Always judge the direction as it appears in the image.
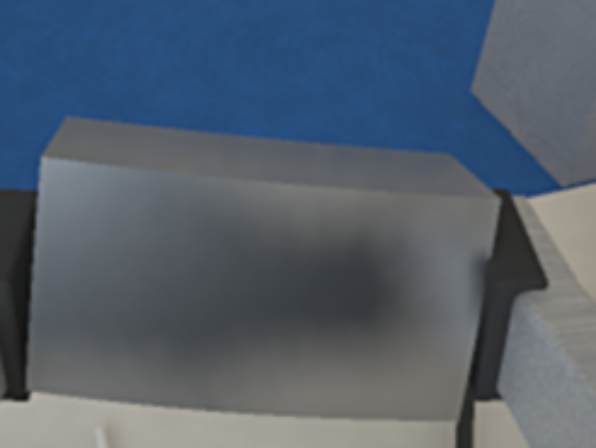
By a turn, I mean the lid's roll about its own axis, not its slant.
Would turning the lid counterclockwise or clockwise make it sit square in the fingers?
Counterclockwise
